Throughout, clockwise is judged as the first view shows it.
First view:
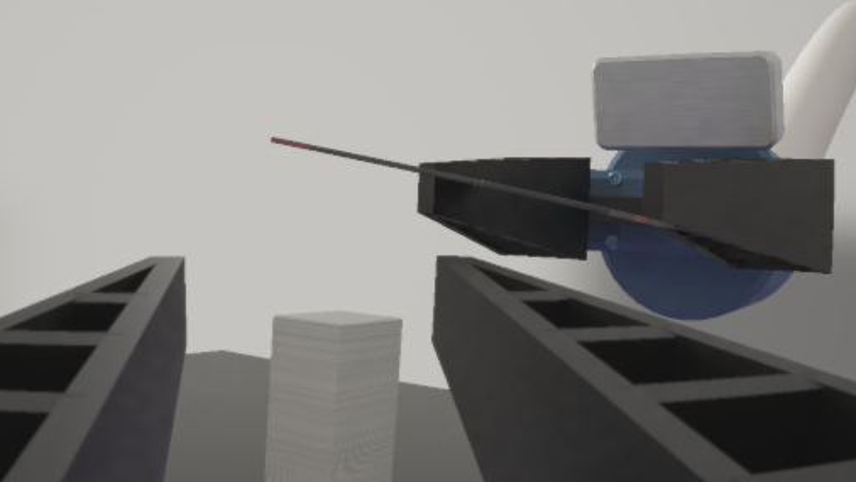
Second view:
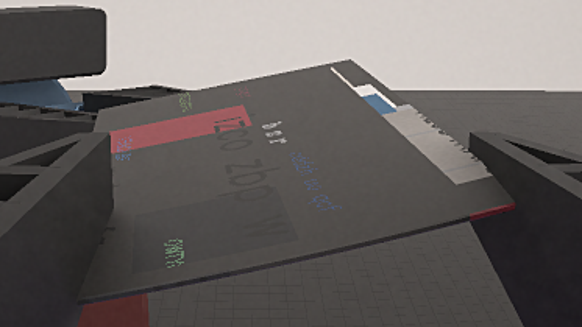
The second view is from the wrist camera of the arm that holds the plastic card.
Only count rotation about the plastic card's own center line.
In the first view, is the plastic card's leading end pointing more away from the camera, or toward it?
Toward
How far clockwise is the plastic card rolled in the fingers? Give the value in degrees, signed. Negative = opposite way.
10
